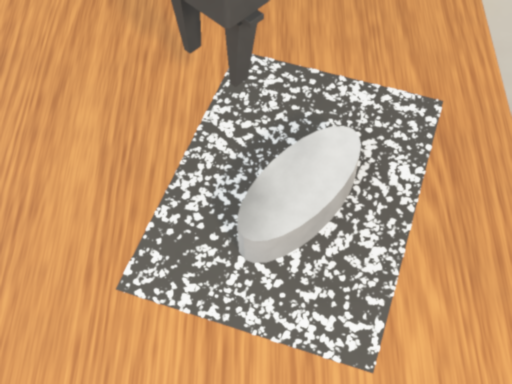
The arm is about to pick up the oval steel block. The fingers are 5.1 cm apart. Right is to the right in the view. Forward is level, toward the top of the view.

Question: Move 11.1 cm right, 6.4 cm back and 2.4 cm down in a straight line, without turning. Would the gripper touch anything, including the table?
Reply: No
